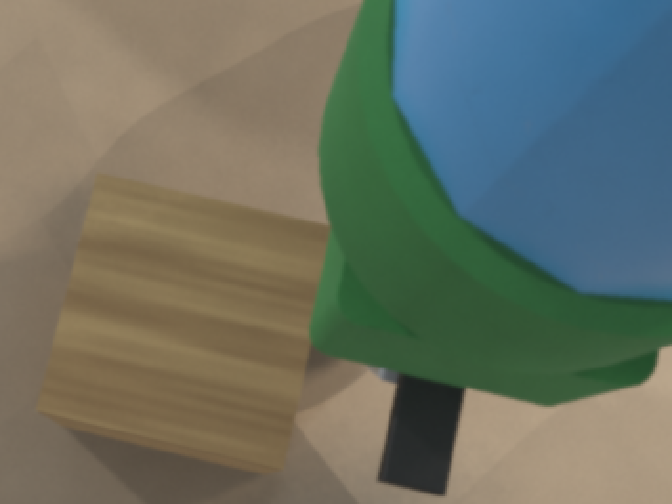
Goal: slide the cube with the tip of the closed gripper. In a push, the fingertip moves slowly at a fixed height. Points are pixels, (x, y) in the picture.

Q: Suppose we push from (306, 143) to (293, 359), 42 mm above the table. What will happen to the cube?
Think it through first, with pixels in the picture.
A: In the picture, it goes mostly down.
The center of mass is at (187, 335). Projected to the push's height, it's at (187, 325).
The push's line passes right of the center of mass.
Pushing down, right of the center of mass, turns it clockwise.
Answer: It slides, and turns clockwise by about 45° (seen from above).
